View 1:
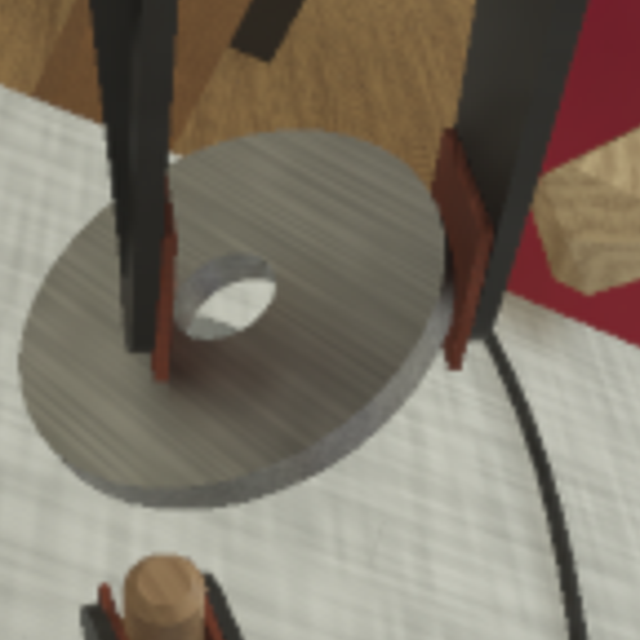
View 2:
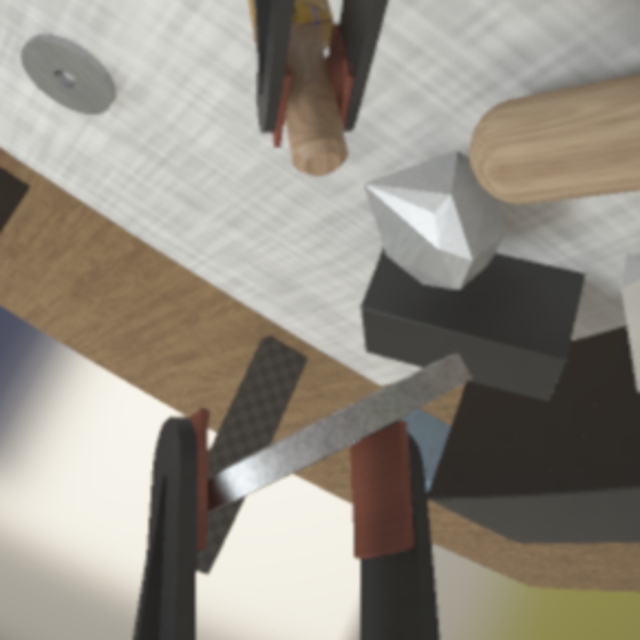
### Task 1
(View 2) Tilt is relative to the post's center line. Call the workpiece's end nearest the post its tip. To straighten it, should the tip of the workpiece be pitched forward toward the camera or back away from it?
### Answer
The tip should be pitched back away from the camera.

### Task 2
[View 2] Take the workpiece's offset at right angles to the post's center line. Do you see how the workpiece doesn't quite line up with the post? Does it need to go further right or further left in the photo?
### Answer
It needs to go further right.

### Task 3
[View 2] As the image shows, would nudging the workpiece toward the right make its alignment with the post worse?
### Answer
No

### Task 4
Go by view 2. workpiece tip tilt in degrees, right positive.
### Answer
-18
